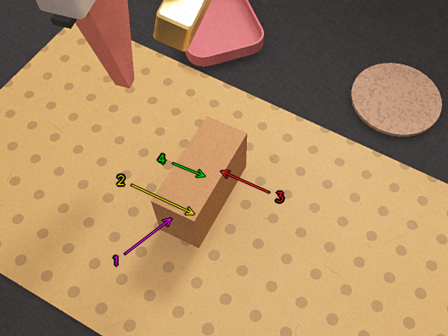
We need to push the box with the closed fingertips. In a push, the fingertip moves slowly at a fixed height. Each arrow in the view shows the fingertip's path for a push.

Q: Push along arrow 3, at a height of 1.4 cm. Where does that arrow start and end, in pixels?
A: From (269, 192) to (221, 171)

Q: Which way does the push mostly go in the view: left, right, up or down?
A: left

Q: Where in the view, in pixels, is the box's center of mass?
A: (202, 182)

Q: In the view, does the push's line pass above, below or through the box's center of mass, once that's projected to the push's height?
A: Above it

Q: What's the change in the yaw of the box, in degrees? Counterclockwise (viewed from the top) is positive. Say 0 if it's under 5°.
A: 22
